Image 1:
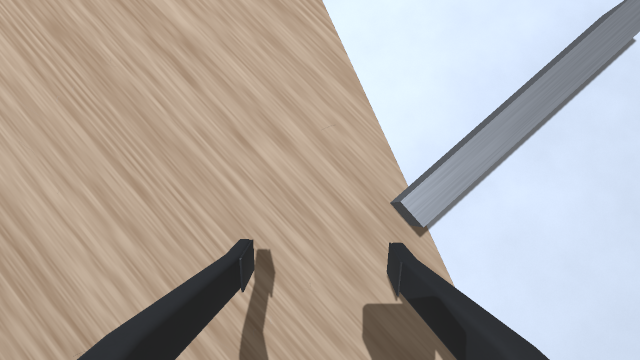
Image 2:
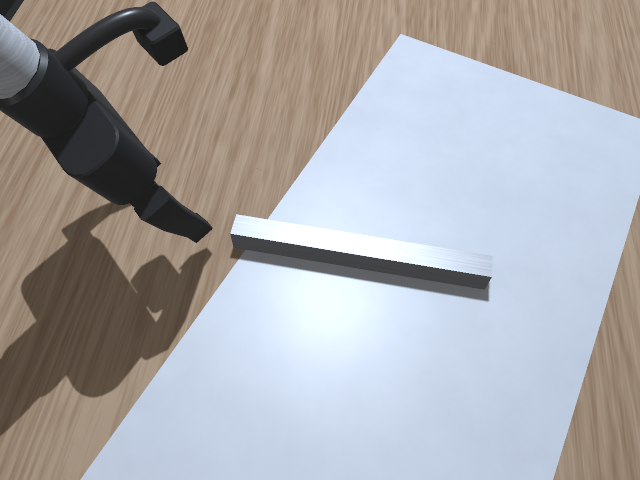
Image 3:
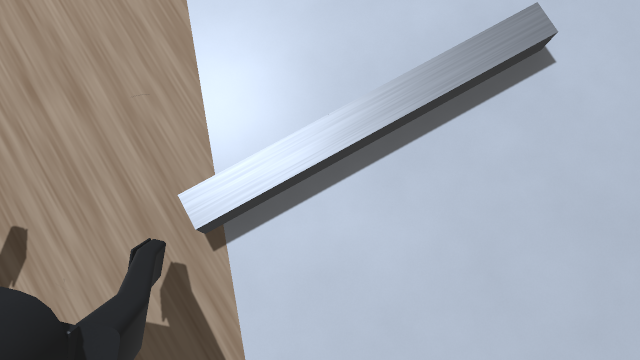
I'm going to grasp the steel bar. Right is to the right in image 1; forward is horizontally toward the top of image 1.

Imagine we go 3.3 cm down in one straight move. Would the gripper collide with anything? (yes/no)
yes
